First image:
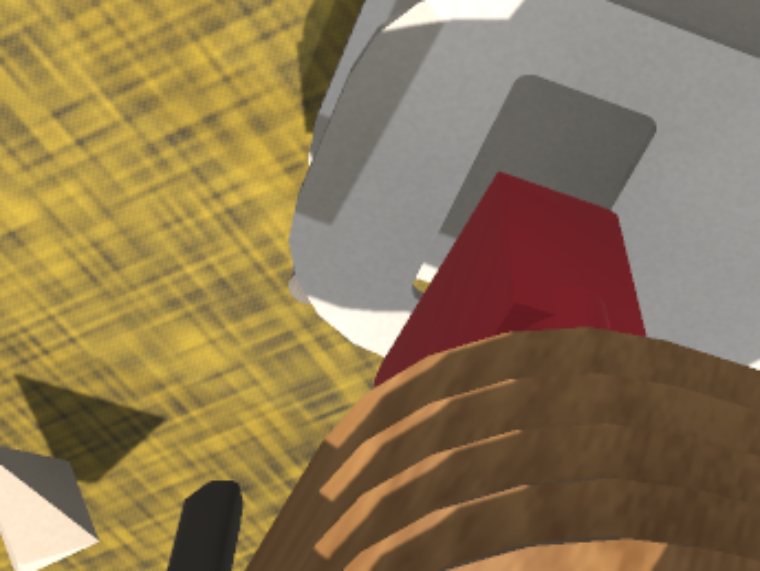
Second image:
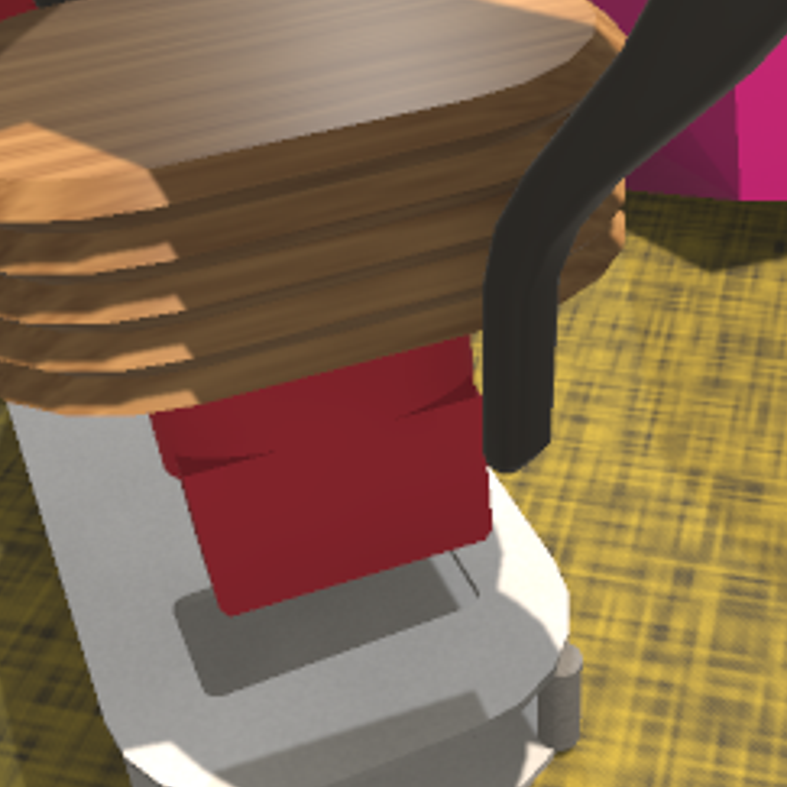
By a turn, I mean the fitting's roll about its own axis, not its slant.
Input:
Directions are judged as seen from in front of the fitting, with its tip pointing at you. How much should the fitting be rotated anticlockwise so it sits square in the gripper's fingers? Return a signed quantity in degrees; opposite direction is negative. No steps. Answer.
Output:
-28
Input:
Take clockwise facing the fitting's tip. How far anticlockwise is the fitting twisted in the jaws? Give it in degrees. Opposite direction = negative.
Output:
+28
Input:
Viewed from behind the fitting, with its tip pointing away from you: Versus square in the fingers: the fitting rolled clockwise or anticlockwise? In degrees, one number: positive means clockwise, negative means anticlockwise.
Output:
+28
